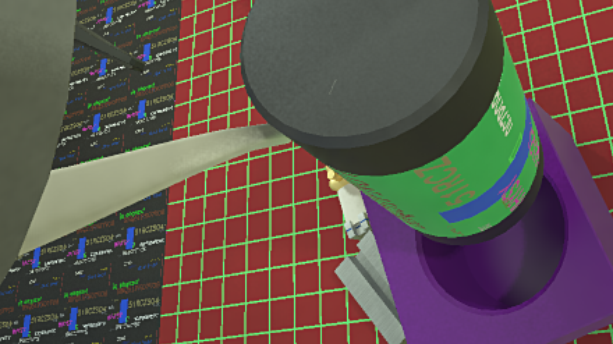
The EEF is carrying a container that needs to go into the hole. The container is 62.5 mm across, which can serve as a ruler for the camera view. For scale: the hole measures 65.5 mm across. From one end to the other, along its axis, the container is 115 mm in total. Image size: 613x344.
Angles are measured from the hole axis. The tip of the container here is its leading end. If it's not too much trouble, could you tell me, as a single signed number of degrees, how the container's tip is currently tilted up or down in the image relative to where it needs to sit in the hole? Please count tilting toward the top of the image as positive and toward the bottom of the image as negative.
-9°
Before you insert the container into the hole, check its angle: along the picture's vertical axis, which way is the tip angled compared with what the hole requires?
Down
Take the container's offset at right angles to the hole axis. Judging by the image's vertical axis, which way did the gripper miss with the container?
Up
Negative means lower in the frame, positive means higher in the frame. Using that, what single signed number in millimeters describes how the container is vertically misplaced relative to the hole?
+20 mm
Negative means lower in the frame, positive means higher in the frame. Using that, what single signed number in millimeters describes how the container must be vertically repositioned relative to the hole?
-20 mm
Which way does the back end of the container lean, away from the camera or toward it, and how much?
Toward the camera, 7 degrees.
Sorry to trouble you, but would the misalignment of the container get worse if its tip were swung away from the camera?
Yes
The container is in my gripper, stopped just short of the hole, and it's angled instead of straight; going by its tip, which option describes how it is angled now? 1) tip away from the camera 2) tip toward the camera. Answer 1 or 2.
1
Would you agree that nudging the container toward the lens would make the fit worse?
No
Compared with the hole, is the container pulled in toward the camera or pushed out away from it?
Pushed out
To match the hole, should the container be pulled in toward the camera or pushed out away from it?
Pulled in
